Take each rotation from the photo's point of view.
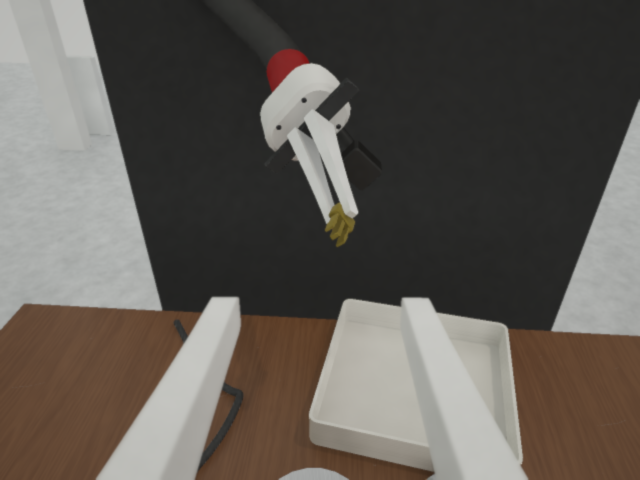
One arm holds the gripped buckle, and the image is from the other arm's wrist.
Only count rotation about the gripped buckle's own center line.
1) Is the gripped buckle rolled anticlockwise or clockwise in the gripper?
clockwise
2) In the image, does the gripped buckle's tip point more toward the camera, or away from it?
toward
